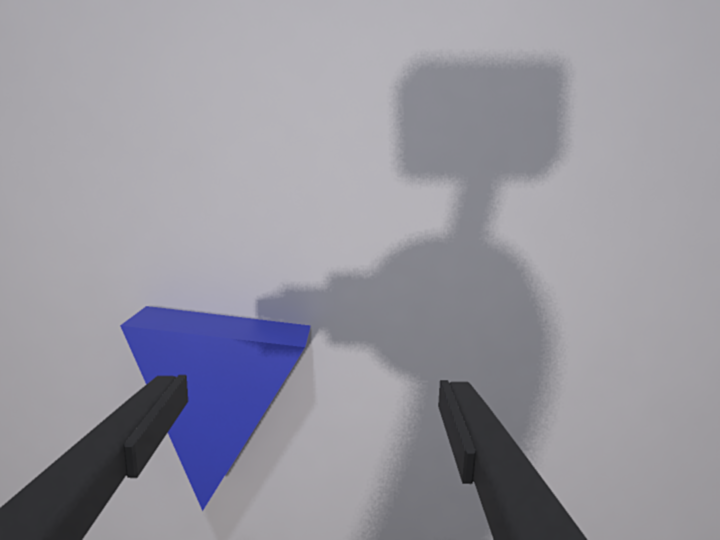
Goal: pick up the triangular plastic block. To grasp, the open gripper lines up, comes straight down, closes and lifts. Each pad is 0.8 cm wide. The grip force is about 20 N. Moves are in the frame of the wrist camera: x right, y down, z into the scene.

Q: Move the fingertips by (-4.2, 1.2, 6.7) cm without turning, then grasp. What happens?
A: It's held firmly, and lifts cleanly.

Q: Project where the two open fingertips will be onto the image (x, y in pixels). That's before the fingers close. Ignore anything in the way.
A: (140, 377) and (305, 380)

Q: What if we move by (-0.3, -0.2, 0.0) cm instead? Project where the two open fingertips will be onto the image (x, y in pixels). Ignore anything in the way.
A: (175, 379) and (425, 384)

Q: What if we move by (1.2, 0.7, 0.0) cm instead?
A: (233, 415) and (483, 419)

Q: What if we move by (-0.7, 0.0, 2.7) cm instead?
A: (194, 367) and (402, 372)

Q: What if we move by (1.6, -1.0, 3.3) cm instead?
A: (271, 333) and (470, 337)
